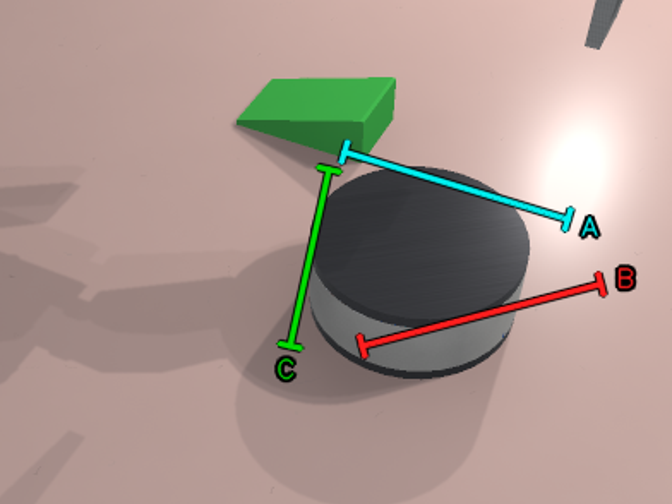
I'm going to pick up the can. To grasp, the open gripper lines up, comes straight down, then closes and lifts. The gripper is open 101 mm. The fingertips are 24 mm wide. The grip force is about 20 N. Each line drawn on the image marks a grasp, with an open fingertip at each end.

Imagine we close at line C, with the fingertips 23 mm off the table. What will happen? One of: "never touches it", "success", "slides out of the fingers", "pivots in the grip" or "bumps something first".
slides out of the fingers
